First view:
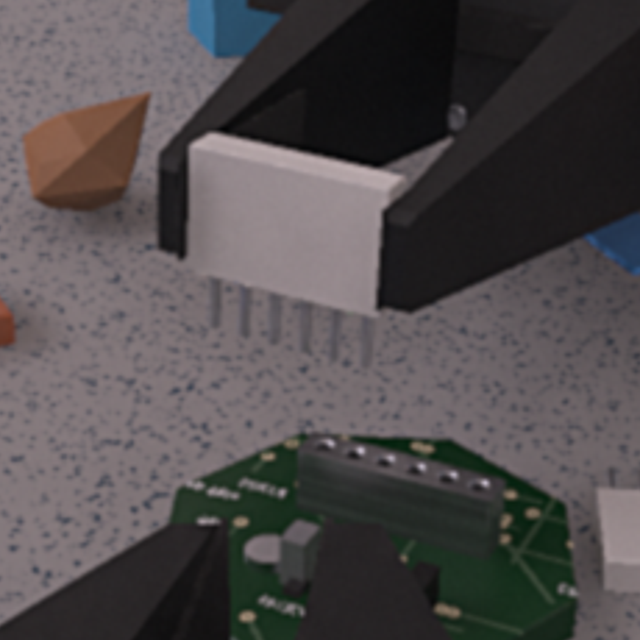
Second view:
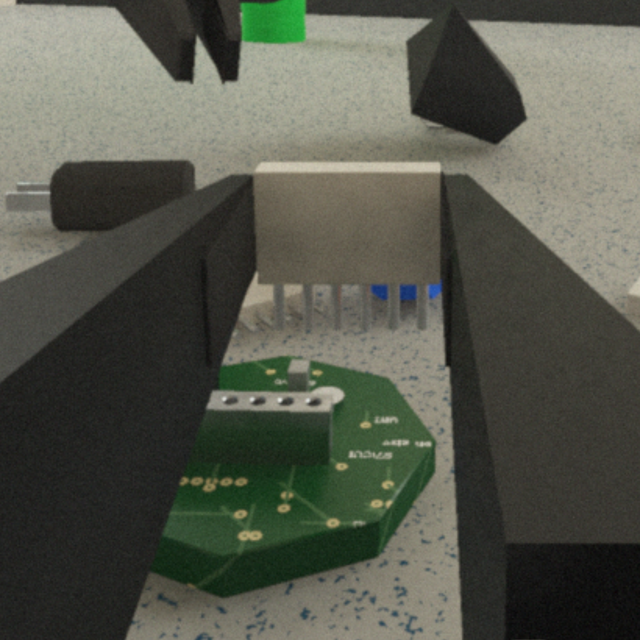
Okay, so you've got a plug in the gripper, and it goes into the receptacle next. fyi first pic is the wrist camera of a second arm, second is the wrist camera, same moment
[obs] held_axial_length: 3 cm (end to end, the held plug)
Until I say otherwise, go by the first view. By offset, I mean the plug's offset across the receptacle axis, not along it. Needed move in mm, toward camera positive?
9.1 mm
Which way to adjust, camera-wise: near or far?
Near.
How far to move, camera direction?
9.1 mm toward the camera.
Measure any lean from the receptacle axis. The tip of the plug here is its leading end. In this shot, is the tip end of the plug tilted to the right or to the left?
It's tilted to the left.
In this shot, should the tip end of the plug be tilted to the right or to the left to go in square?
It should be tilted to the right.
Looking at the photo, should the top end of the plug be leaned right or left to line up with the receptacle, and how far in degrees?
Left, 2°
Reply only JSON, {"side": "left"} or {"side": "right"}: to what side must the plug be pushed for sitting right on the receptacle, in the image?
{"side": "right"}
